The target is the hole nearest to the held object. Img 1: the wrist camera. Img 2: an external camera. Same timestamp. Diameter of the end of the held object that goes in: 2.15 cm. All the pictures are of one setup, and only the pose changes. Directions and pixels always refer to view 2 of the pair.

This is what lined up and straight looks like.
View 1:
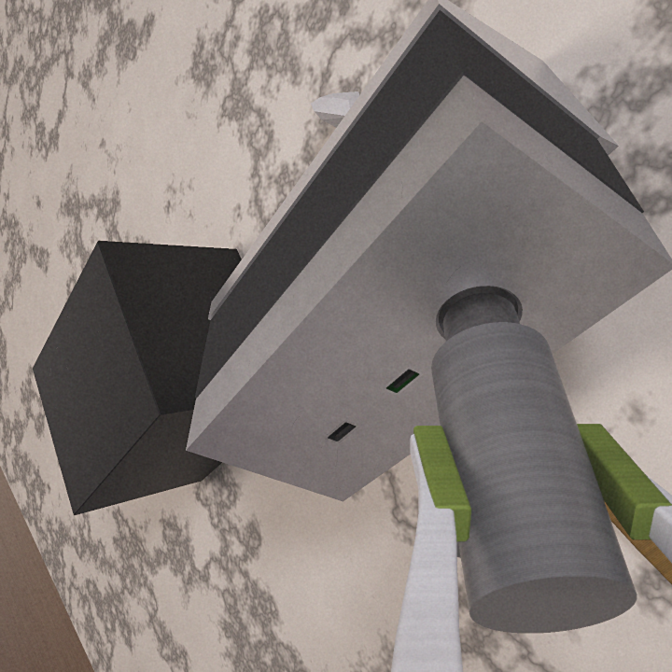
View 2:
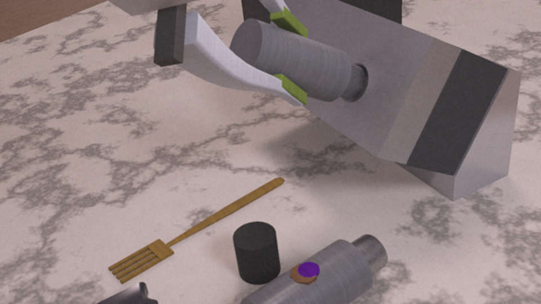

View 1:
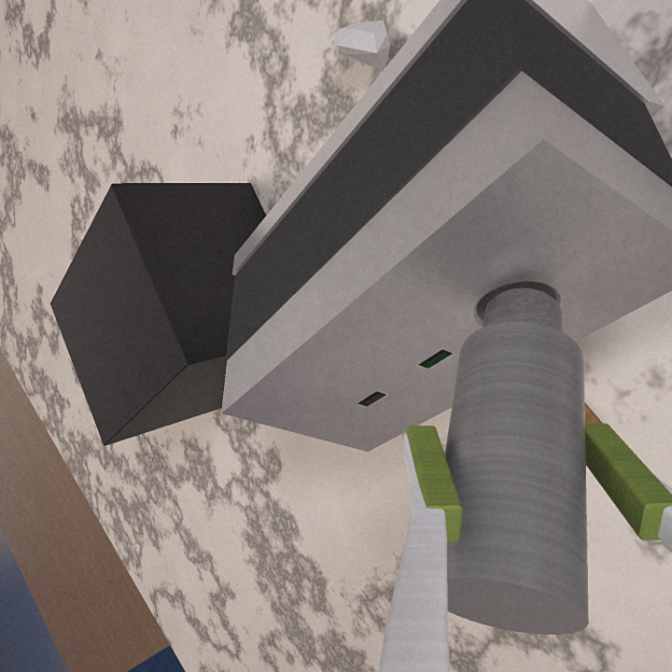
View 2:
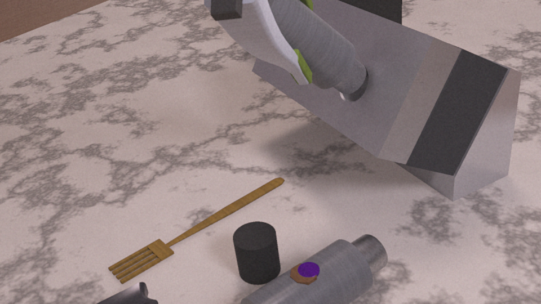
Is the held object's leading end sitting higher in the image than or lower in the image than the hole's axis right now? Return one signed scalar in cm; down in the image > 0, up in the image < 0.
-0.2
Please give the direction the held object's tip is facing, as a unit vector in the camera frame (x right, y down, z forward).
[0.71, 0.41, 0.57]
